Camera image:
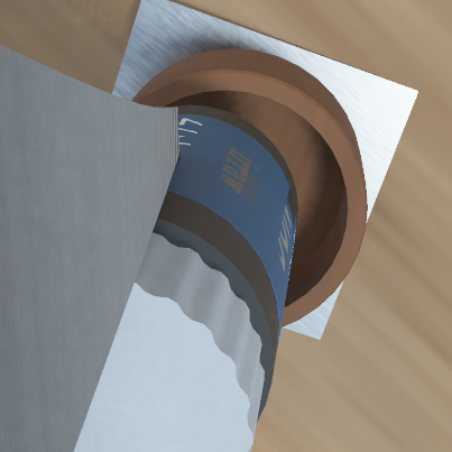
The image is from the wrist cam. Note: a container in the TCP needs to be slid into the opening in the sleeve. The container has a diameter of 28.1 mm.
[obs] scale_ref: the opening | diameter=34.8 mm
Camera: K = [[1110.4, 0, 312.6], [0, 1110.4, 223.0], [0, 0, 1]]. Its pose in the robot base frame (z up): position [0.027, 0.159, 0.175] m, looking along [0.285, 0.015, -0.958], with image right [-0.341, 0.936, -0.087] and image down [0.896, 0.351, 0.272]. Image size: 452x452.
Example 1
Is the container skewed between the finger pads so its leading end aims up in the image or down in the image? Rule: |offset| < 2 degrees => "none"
none

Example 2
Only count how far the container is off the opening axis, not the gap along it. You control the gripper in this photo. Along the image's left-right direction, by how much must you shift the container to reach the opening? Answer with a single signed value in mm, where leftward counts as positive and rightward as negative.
-4 mm

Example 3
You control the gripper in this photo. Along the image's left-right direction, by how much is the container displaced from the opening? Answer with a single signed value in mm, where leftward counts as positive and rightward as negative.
+4 mm

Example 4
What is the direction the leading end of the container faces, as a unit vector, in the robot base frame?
[-0.01, -0.06, -1.00]

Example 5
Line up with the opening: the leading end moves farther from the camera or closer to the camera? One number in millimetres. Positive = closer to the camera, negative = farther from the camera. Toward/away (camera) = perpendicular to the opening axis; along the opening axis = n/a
-2

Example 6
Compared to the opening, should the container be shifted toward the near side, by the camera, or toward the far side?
Toward the far side, 2 mm.

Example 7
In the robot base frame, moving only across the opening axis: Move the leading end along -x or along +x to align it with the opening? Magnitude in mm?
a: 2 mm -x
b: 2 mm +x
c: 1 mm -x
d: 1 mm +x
b

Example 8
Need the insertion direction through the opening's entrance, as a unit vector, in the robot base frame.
[0.00, -0.09, -1.00]

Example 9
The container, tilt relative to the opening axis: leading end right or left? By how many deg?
right, 2 degrees

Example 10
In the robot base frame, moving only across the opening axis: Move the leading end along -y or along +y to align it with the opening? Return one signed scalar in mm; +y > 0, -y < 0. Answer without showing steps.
5

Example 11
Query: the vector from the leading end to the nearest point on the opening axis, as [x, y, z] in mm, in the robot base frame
[2.1, 4.6, -0.4]

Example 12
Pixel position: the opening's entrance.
[227, 208]

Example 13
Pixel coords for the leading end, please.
[196, 203]

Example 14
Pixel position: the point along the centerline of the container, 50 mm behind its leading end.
[123, 354]

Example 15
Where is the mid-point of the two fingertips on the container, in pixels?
[161, 284]

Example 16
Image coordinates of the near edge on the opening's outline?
[261, 95]

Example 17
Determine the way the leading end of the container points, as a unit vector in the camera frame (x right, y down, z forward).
[0.03, -0.30, 0.95]

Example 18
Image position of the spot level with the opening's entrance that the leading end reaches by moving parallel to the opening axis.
[202, 185]
